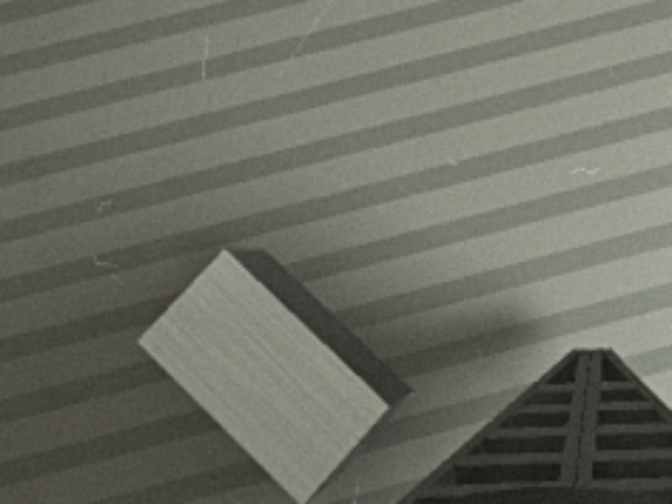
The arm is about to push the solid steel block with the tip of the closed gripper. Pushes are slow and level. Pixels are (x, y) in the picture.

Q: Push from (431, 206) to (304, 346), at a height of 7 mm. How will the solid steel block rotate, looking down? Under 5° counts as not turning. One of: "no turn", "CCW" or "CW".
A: no turn
